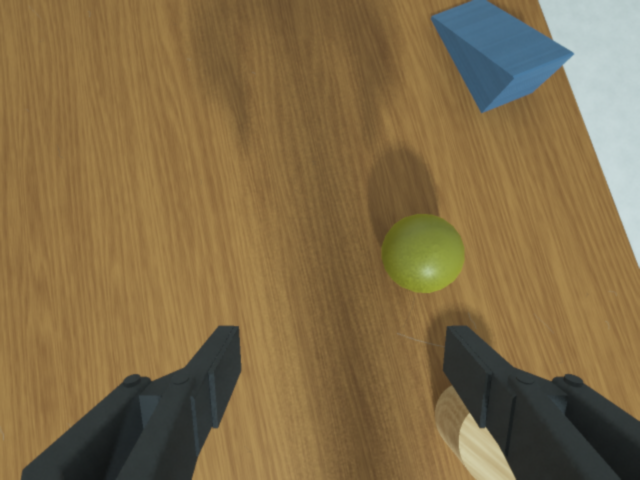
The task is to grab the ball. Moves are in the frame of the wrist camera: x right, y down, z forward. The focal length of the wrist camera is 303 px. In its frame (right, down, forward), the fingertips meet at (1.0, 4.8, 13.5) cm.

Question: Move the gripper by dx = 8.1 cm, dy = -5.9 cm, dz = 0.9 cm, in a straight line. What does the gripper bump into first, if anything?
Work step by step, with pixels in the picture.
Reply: Path of the gripper's tip: (342, 348) to (510, 217)
Height above the table: 10.2 cm to 10.2 cm
Nothing is in the way.
Answer: Nothing

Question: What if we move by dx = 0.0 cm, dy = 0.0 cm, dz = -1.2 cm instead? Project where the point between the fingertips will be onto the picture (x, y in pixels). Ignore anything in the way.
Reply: (344, 358)

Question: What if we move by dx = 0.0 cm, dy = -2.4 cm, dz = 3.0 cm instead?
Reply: (338, 283)

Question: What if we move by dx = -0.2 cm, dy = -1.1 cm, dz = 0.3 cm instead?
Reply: (338, 322)

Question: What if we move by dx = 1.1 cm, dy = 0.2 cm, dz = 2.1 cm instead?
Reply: (361, 336)
